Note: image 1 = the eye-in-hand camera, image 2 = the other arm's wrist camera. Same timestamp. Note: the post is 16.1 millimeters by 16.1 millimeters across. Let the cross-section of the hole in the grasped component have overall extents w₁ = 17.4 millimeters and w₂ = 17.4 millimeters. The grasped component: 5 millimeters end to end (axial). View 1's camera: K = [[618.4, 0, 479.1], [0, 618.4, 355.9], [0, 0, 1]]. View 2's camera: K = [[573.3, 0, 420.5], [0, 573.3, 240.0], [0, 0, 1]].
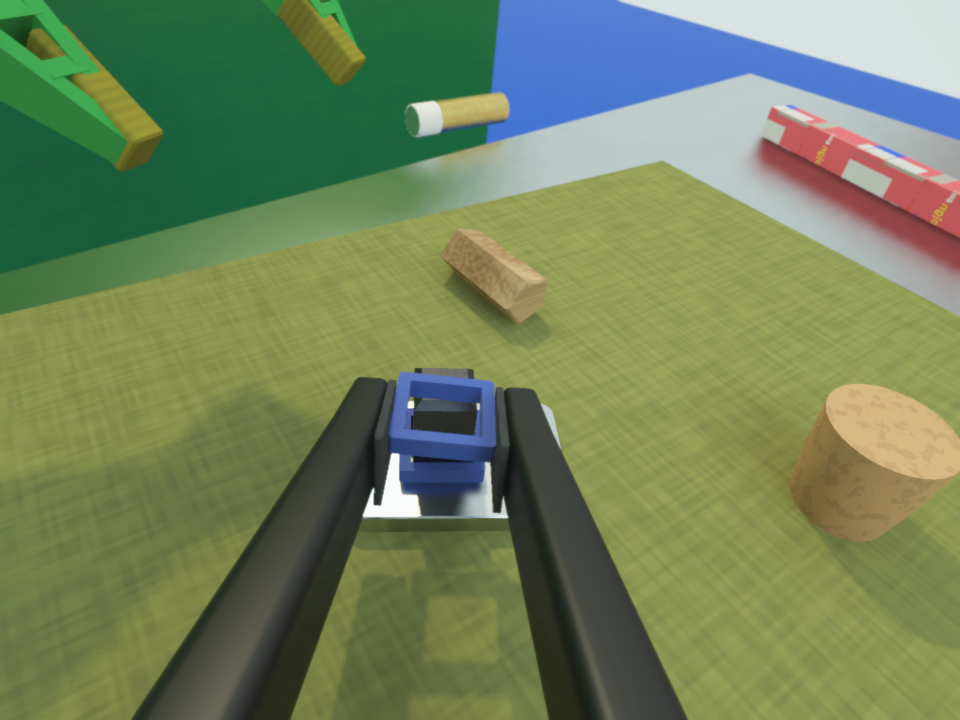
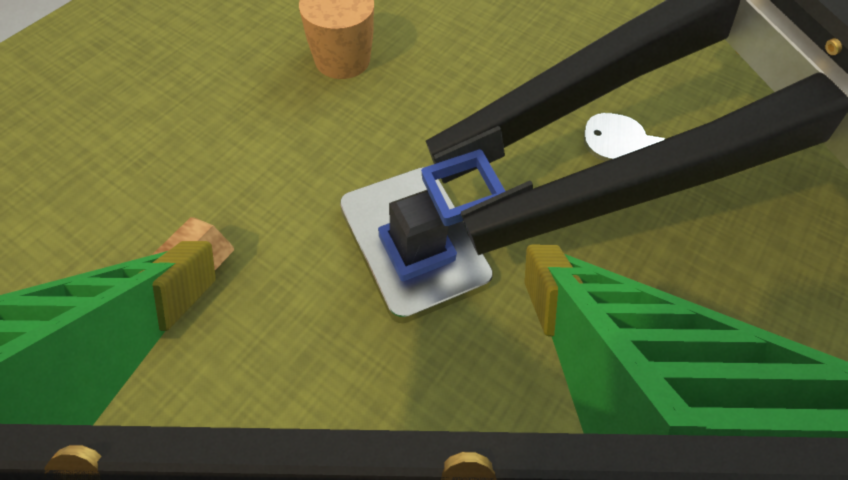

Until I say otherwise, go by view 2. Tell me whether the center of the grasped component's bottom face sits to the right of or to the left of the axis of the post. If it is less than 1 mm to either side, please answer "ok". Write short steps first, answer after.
Lower end at [463, 191], post at [418, 209]
Gap along the axis ≈ 2.9 mm
Pushed straight on, it lands at [462, 196]
Its miss has a component of 42.3 px right
Scale that way ≈ 2.8 px/mm
Offset = 42.3 / 2.8 = 15.1 mm
Final answer: right

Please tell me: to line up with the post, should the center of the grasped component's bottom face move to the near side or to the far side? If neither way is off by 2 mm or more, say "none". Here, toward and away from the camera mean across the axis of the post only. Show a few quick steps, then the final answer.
View 2: lower end at [463, 191], post at [418, 209]
View 1: lower end at [443, 423], post at [445, 383]
Let g be the gap along the axis, d the offset away from view 2's camera, and s the offset to the right in view 2
s ≈ 15.1 mm
In view 2 it looks 7.1 mm out along the axis: 0.57 g + 0.82 d - 0.05 s = 7.1
In view 1 it looks -9.5 mm out along the axis: 0.73 g - 0.31 d - 0.61 s = -9.5
Solving: g = 2.8 mm, d = 7.6 mm
Final answer: near side

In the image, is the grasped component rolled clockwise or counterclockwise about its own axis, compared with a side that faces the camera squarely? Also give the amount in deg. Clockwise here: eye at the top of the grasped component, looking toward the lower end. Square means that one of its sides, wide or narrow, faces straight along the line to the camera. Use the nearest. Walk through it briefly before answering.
Across its lower end, its midline runs from [432, 202] to [493, 181]
Square to the camera, that would run from [430, 191] to [496, 191]
So it's rolled about 23° counterclockwise
Final answer: 23° counterclockwise

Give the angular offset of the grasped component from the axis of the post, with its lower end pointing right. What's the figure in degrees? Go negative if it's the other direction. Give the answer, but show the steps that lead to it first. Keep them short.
Lower end at [463, 191]
10 mm back along its center line: [463, 173]
If it were straight, that would be at [466, 174]
The difference has a component of 2.8 px left
At about 2.93 px/mm, that's 2.8 / 2.93 = 1.0 mm
Its top leans asin(1.0 / 10) = 6° that way, so its lower end points right
Final answer: +6

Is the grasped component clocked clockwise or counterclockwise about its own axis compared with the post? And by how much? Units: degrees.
4° clockwise

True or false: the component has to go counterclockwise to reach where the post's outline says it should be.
True.
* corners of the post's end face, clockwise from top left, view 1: [422, 367], [467, 368], [469, 400], [421, 399]
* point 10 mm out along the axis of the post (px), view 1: [447, 354]
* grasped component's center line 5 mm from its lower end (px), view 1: [445, 407]
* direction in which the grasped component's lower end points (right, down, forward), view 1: [-0.13, 0.81, 0.58]
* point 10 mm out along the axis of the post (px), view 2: [419, 192]
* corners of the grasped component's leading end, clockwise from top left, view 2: [421, 177], [480, 158], [507, 205], [445, 227]
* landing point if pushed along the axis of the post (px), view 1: [442, 431]
